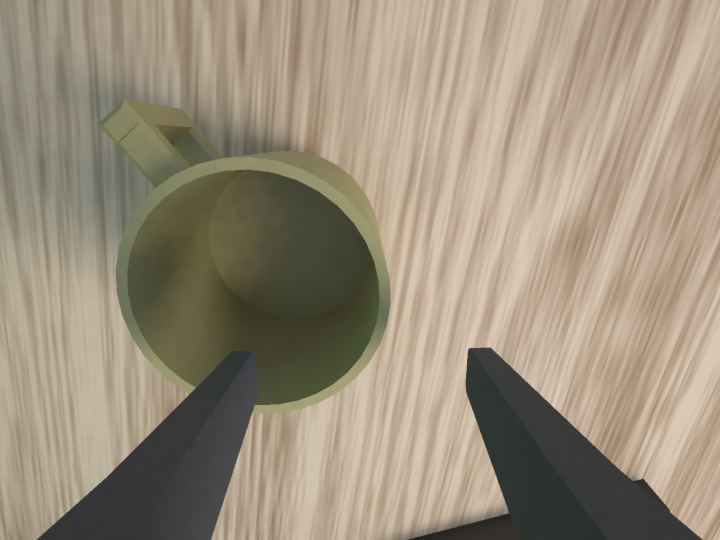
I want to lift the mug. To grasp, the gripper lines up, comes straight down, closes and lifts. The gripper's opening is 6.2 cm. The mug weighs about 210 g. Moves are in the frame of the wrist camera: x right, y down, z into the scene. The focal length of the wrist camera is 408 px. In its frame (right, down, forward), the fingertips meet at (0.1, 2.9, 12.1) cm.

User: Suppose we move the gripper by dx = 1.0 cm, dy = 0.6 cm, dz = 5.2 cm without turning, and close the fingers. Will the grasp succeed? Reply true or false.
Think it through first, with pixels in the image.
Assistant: Open fingertips: (311, 355) and (457, 352)
Their height above the table: 4.3 cm
Way in: a finger hits the mug at (287, 409).
Answer: false
